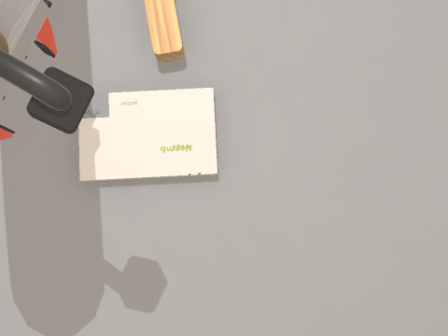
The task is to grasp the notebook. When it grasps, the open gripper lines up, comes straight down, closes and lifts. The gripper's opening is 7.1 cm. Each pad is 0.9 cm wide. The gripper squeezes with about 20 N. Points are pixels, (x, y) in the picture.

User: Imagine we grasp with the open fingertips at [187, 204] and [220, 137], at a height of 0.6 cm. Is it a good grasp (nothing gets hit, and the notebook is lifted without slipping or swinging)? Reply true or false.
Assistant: false
